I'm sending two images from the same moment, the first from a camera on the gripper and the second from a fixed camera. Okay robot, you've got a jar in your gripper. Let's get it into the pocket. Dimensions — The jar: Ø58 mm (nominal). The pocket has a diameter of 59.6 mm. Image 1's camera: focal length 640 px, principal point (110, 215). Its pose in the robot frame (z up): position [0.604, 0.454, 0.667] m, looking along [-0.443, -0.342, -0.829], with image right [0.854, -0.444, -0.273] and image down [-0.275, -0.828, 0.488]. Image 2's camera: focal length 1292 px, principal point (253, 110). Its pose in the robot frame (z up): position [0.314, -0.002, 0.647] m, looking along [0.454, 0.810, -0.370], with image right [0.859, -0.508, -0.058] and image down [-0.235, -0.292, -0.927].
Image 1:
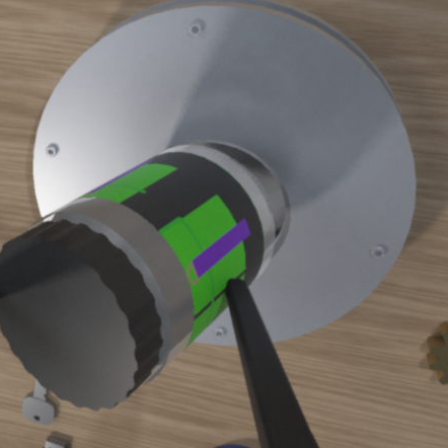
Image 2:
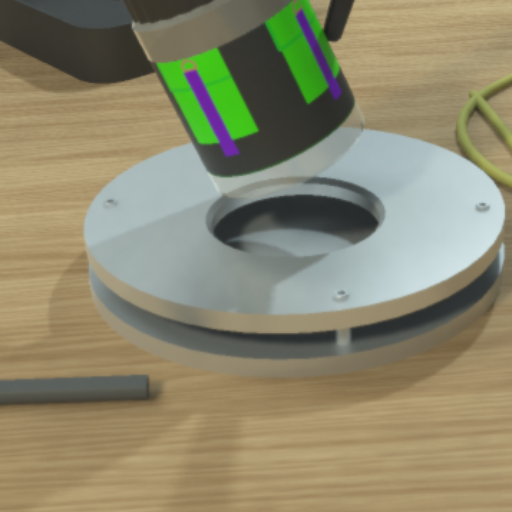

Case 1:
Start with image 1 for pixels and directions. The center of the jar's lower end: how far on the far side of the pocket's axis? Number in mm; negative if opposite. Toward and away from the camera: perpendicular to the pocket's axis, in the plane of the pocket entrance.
-8.2
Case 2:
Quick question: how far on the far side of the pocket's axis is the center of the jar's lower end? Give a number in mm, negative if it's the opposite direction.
-8.2
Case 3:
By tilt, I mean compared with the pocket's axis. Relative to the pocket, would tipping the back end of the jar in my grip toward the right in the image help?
Yes
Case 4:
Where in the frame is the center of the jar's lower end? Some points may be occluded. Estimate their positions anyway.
(204, 218)
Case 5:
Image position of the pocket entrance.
(208, 213)
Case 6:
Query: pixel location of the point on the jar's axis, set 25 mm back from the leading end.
(167, 245)
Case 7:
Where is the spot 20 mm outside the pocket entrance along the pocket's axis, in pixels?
(201, 238)
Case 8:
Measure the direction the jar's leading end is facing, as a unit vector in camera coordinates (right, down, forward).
[0.61, -0.37, 0.70]
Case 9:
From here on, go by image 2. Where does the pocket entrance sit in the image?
(295, 214)
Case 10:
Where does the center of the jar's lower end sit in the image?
(291, 156)
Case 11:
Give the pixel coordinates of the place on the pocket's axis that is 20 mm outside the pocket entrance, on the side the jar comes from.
(292, 162)
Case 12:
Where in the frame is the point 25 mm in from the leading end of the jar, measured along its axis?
(261, 96)
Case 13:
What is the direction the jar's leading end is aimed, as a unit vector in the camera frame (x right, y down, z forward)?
[0.42, 0.85, 0.32]
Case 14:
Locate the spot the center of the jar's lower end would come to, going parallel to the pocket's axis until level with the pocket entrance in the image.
(294, 203)
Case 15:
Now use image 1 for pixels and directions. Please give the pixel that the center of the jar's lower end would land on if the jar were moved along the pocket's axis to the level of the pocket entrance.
(211, 195)
